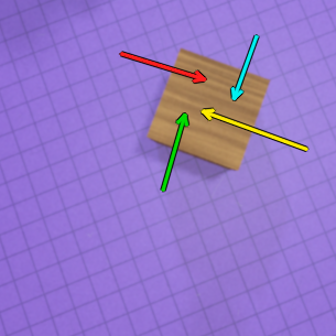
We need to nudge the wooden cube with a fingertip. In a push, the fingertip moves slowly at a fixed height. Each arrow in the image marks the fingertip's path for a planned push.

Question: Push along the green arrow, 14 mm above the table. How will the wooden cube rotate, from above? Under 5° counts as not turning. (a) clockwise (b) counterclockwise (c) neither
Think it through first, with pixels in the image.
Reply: The push goes from (163, 189) to (184, 115).
In the image, it goes mostly up.
The center of mass is at (207, 114).
The push's line passes left of the center of mass.
Pushing up, left of the center of mass, turns it clockwise.
Answer: a
